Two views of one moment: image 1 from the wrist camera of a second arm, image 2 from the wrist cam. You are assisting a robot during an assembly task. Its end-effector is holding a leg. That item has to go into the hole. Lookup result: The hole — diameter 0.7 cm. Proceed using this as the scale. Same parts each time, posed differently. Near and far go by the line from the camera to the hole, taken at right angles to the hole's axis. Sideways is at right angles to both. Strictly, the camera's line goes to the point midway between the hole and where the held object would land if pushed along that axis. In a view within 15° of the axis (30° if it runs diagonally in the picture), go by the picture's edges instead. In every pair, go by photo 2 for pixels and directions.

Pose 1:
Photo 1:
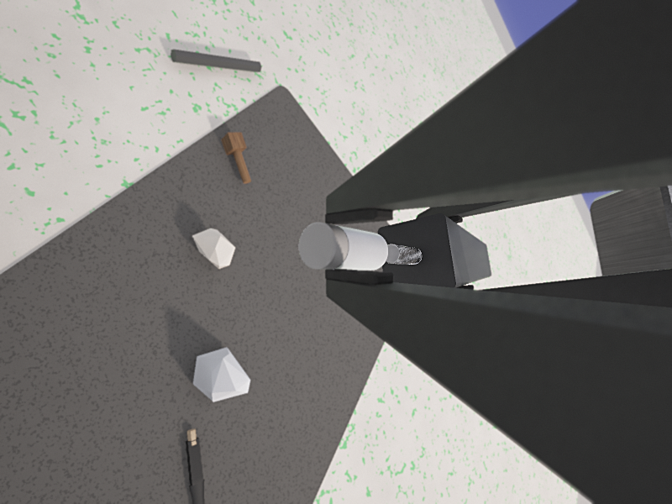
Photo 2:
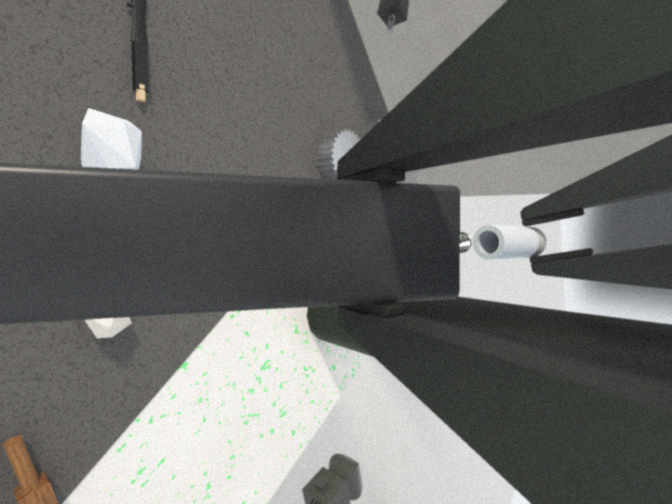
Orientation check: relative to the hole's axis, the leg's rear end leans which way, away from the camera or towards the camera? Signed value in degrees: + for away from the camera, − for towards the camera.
0

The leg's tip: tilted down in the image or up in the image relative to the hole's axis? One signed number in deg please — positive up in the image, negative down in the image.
0
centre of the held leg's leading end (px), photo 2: (462, 242)
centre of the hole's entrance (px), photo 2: (487, 242)
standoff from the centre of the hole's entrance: 12.0 mm

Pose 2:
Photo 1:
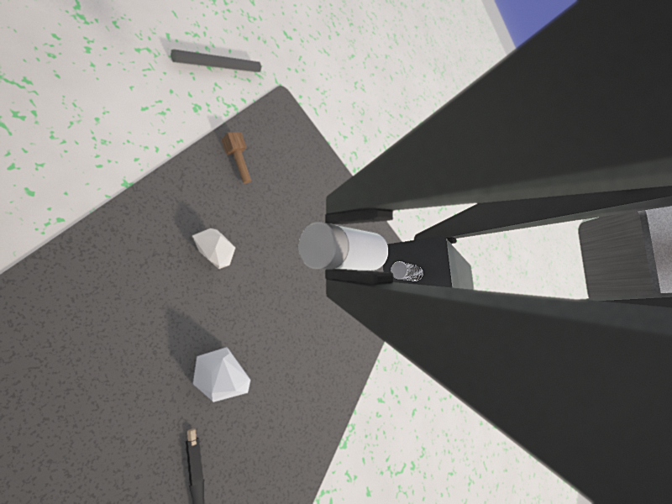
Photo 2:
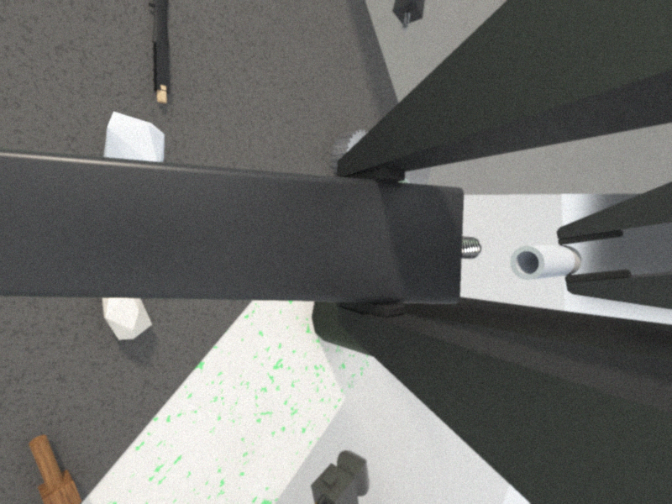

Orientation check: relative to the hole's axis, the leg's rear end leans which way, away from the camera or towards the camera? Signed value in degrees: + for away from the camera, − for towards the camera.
+5

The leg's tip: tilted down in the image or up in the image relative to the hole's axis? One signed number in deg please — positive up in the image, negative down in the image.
-3
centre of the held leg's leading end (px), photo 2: (472, 248)
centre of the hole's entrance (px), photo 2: (526, 262)
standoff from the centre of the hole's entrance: 22.6 mm

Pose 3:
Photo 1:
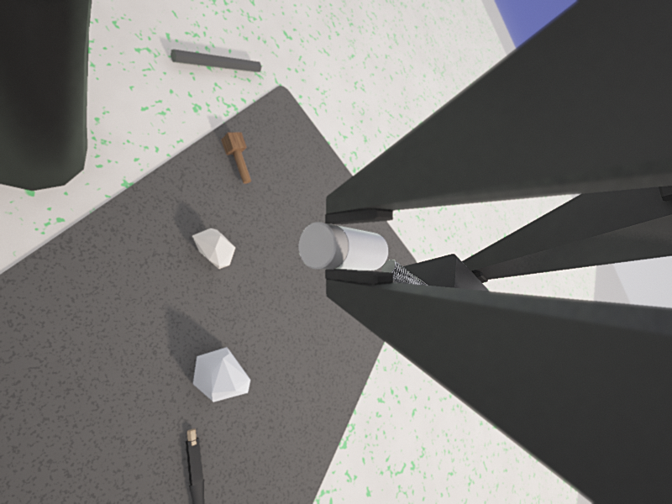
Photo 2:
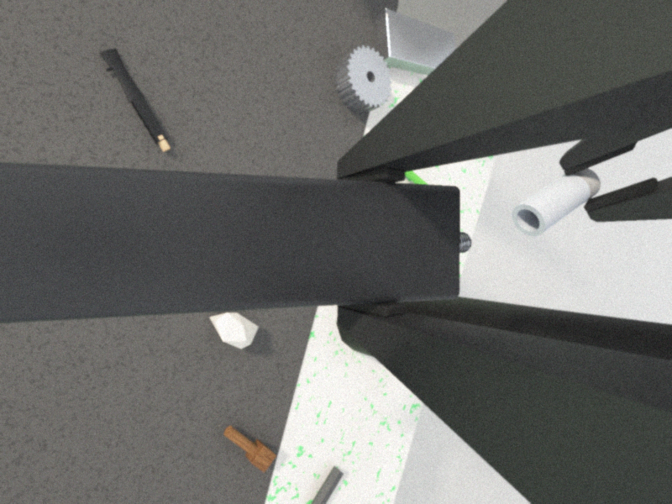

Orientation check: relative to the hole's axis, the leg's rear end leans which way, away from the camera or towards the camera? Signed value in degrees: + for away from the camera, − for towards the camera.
-26

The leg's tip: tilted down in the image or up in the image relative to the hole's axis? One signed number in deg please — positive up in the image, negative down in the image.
-19
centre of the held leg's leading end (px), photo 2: (463, 242)
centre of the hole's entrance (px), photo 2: (527, 220)
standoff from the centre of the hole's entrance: 19.2 mm

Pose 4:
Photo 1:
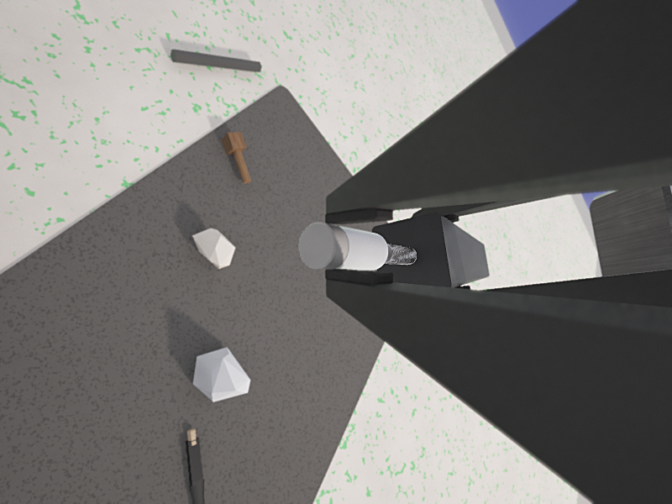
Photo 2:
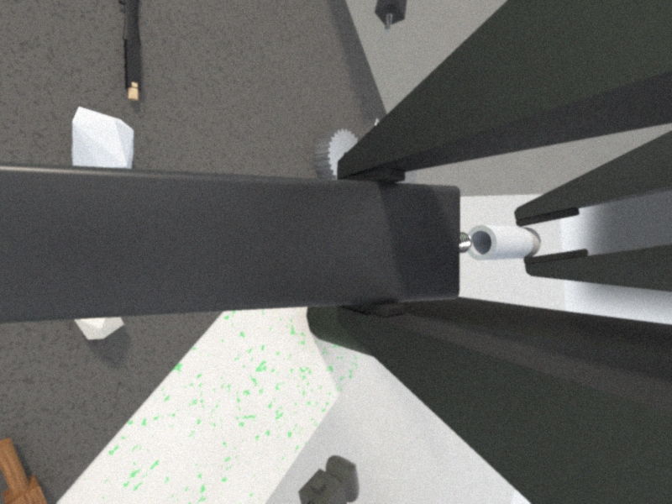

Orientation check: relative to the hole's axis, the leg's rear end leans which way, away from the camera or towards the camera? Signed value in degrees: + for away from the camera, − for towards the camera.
0

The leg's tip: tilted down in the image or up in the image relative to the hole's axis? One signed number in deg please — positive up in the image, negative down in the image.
0
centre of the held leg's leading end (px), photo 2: (462, 242)
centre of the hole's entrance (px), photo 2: (480, 242)
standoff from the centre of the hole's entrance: 7.8 mm

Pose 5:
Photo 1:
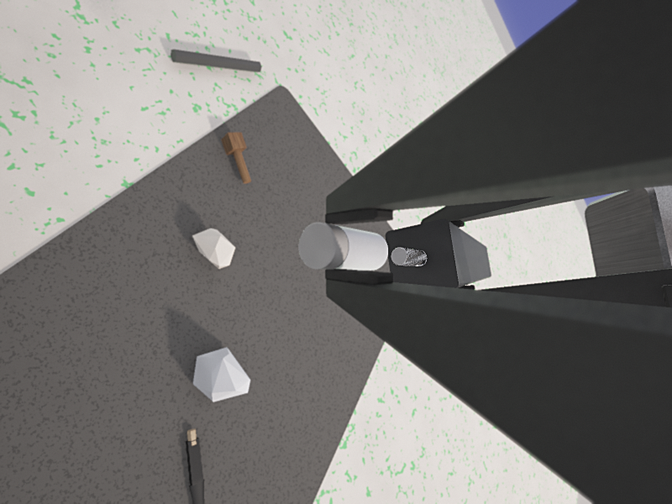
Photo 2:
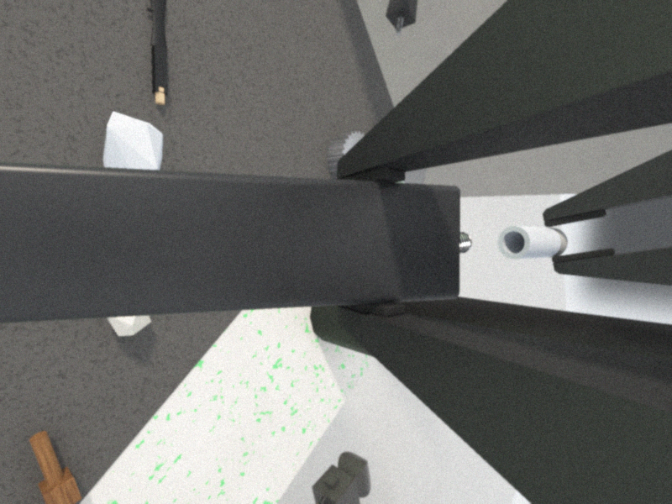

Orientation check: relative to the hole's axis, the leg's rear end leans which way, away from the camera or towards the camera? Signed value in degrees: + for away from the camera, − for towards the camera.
0

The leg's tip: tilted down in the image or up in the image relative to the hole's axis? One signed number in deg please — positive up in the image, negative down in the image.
0
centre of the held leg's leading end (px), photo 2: (463, 242)
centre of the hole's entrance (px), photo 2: (513, 242)
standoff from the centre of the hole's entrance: 22.1 mm
